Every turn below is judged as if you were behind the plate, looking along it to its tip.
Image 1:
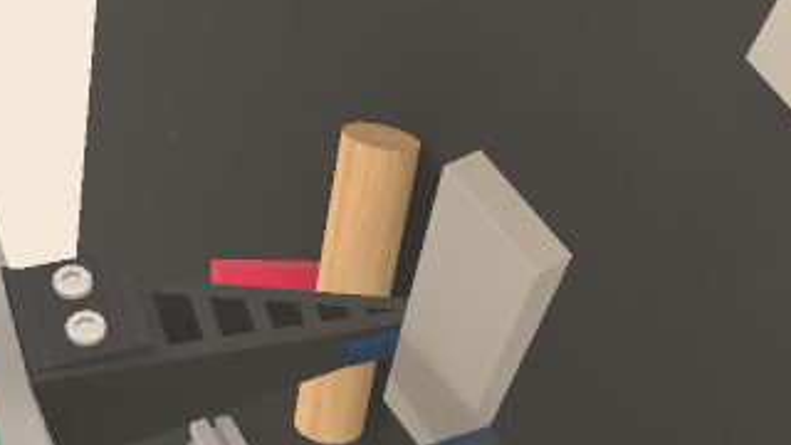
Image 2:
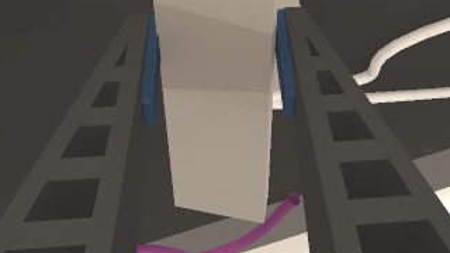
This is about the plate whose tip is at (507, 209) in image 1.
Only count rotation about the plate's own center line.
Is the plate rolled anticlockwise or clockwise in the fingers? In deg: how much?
Clockwise, 14°
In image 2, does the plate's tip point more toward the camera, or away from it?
Away
